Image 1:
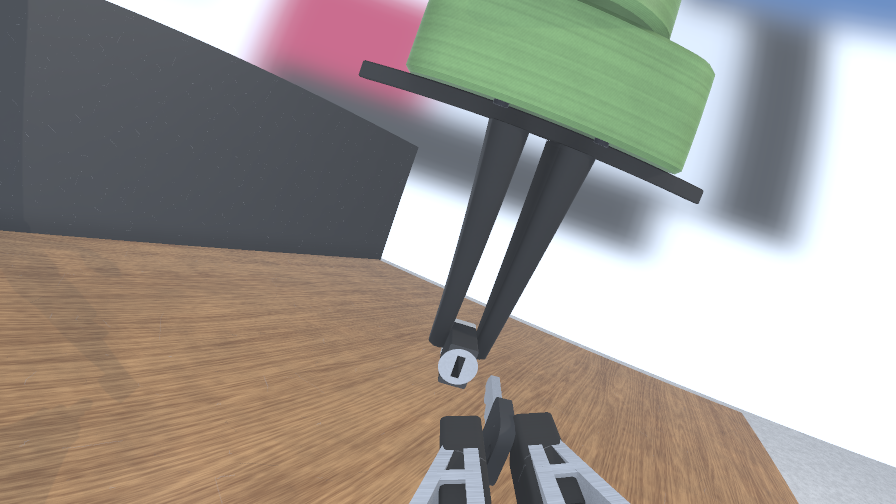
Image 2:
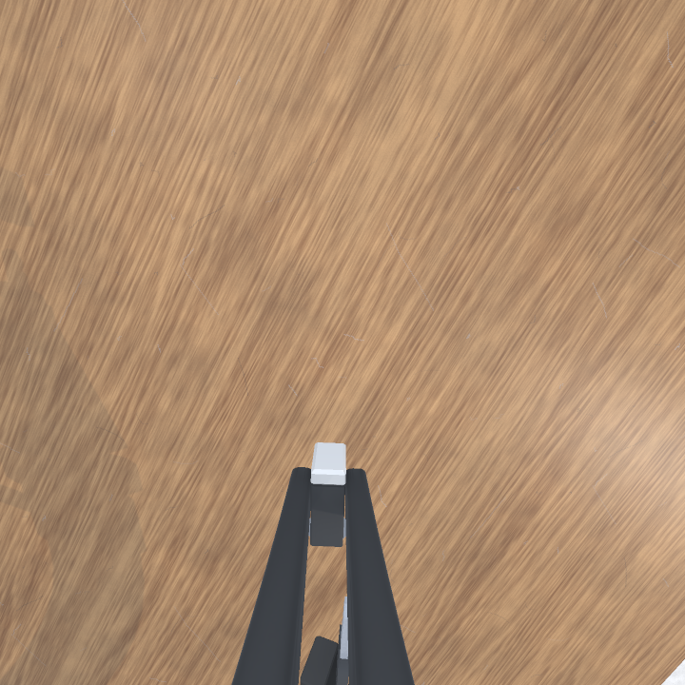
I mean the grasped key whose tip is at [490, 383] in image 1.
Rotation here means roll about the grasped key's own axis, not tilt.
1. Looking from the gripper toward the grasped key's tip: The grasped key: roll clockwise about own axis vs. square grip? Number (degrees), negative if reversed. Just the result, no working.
16
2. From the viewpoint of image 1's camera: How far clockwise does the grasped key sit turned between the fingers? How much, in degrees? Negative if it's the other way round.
16
